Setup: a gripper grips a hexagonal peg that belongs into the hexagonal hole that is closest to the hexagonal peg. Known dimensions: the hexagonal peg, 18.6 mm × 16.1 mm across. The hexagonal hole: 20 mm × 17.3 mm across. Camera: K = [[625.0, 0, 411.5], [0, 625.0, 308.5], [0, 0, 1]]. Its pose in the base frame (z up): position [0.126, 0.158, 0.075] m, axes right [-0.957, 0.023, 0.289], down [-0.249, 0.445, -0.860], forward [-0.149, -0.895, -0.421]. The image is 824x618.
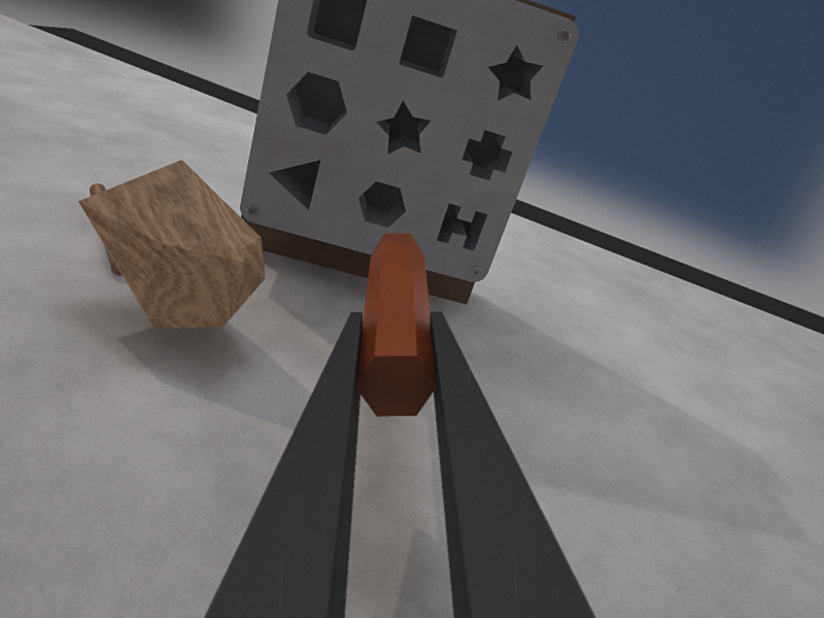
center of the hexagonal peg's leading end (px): x=397, y=255
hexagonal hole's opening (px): x=382, y=204
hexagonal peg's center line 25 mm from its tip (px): x=397, y=284
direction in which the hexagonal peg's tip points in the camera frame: [-0.02, -0.43, 0.90]
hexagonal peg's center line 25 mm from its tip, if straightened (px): x=397, y=285
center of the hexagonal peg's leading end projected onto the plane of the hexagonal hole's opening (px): x=397, y=216
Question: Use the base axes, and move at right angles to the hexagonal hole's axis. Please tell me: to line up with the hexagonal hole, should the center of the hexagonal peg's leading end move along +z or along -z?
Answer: +z
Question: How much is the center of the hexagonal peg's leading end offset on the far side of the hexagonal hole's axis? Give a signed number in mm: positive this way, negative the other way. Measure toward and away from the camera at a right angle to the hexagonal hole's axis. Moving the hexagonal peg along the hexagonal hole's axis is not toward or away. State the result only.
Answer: 4.6
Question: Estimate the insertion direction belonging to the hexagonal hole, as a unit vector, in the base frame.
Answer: [0.00, -1.00, 0.00]
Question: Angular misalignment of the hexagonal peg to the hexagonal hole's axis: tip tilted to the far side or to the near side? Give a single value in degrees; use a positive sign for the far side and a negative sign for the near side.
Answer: 1
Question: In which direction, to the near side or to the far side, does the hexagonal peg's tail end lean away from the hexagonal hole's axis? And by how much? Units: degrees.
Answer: 1° to the near side
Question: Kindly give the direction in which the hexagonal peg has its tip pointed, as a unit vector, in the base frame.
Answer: [-0.01, -1.00, -0.01]
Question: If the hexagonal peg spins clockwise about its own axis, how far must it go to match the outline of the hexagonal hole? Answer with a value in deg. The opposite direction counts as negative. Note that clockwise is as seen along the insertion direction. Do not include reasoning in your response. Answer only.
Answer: 17
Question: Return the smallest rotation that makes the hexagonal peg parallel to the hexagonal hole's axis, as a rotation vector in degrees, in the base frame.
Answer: [-1, 0, 1]
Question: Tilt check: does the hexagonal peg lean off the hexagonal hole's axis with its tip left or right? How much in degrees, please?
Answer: 0°
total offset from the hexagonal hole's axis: 7.8 mm
